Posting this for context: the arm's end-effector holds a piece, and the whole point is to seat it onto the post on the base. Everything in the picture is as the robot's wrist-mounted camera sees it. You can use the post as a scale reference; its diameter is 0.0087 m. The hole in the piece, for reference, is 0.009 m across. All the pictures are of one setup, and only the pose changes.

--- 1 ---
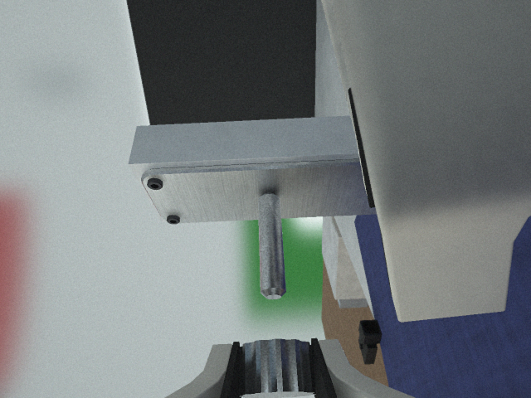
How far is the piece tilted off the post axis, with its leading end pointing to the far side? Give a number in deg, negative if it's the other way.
0
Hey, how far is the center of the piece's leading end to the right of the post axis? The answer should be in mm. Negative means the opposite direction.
0
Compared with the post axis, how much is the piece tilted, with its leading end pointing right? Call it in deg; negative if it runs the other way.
0
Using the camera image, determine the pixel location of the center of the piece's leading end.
(275, 346)
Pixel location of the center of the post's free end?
(273, 297)
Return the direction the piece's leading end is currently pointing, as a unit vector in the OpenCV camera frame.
[-0.03, -0.84, 0.55]
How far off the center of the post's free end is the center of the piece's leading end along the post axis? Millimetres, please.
15 mm

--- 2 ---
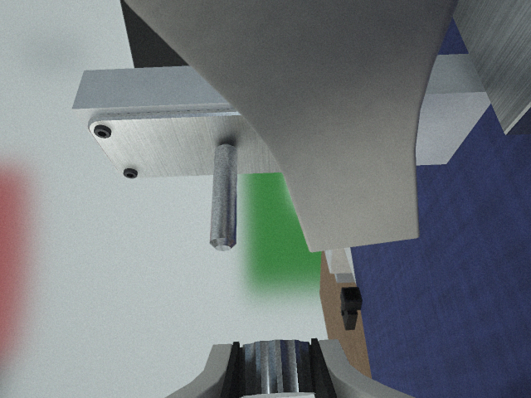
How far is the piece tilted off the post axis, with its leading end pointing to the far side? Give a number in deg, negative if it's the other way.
3
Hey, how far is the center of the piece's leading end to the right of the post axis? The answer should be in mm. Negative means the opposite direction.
17
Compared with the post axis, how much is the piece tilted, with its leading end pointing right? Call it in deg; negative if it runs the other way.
-1
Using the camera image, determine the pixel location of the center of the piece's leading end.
(275, 346)
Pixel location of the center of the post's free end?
(222, 248)
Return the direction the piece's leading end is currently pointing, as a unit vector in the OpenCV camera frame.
[-0.04, -0.84, 0.53]
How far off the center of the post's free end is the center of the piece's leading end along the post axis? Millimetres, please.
28 mm

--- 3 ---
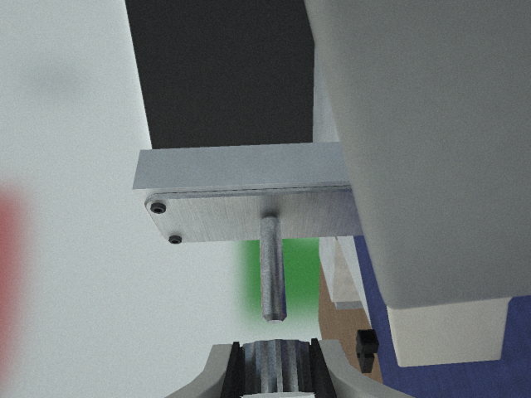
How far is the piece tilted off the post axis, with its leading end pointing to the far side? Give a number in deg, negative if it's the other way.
0
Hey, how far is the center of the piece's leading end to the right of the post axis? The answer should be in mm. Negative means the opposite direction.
0
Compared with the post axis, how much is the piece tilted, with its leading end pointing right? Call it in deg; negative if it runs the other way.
0
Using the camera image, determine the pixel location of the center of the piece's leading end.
(275, 346)
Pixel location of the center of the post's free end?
(274, 321)
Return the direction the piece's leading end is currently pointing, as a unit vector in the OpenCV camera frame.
[-0.03, -0.84, 0.54]
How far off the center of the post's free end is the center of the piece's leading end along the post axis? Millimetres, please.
9 mm

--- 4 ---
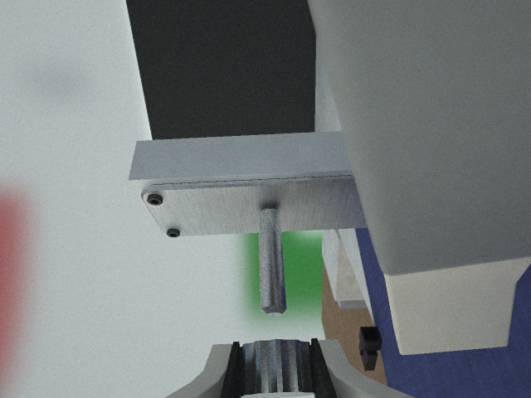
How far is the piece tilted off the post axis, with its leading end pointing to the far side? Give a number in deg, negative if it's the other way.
0
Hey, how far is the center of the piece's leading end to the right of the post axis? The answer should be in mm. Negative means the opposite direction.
0
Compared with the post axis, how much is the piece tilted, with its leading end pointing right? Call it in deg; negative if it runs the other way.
0
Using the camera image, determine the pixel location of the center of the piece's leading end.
(275, 346)
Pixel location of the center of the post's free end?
(273, 314)
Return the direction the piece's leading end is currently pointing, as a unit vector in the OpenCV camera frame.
[-0.03, -0.84, 0.54]
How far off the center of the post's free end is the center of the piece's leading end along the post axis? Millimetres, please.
10 mm

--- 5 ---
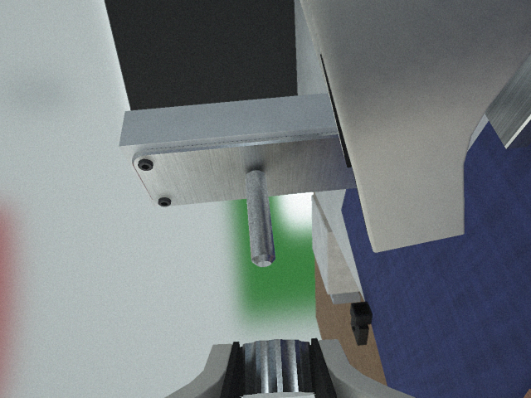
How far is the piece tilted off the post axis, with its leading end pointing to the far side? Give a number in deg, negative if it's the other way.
0
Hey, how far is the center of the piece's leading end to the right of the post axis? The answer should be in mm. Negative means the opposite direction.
1
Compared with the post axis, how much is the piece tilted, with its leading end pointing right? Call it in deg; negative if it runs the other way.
3
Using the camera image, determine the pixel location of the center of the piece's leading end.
(275, 346)
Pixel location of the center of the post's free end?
(264, 264)
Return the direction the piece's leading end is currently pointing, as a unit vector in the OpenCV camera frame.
[-0.03, -0.84, 0.54]
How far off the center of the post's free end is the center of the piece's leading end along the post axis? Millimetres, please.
27 mm

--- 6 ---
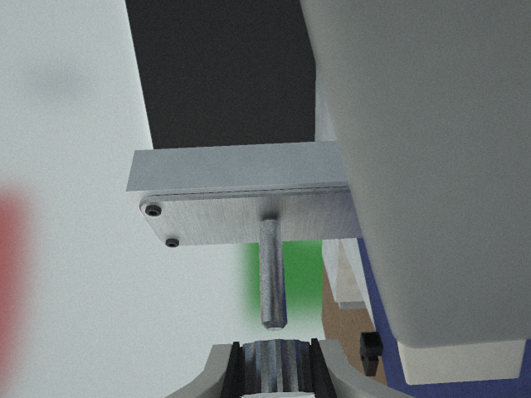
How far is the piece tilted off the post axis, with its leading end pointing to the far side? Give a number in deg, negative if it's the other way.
0
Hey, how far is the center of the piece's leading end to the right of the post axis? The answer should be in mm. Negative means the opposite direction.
0
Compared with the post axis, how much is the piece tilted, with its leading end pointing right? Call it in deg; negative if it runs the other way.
0
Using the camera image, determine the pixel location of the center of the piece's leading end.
(275, 346)
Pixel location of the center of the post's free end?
(274, 329)
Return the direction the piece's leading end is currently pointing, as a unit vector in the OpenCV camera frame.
[-0.03, -0.84, 0.54]
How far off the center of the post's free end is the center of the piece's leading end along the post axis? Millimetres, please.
5 mm

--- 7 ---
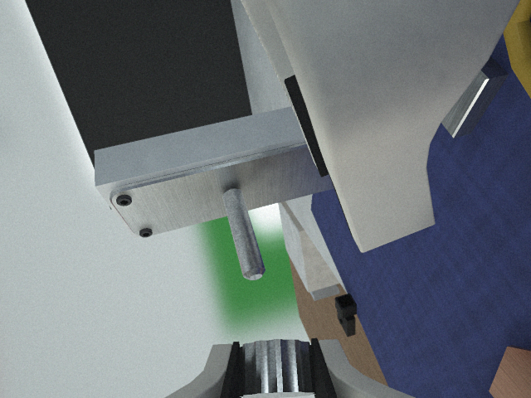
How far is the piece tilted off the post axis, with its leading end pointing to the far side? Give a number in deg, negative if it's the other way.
0
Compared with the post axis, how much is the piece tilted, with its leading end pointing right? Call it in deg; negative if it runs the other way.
14
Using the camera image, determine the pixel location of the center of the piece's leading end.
(275, 346)
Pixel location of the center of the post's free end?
(255, 277)
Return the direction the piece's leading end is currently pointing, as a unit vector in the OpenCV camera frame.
[-0.03, -0.84, 0.54]
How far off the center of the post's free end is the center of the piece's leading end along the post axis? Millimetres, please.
26 mm

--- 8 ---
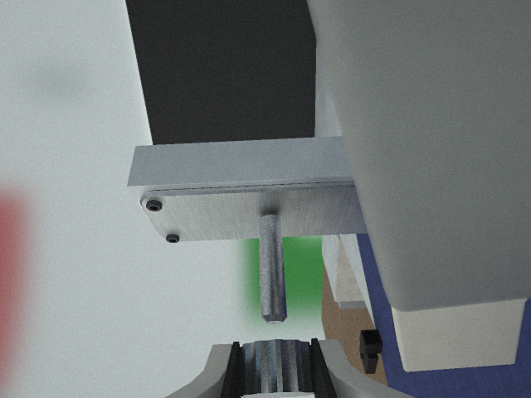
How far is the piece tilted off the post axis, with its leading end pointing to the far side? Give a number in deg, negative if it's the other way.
0
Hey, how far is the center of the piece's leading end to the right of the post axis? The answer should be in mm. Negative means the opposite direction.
0
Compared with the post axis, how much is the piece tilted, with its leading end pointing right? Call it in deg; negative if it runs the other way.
0
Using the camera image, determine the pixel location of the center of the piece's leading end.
(275, 346)
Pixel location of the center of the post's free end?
(274, 322)
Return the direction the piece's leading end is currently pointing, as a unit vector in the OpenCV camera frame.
[-0.03, -0.84, 0.54]
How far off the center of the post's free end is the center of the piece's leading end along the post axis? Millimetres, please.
7 mm
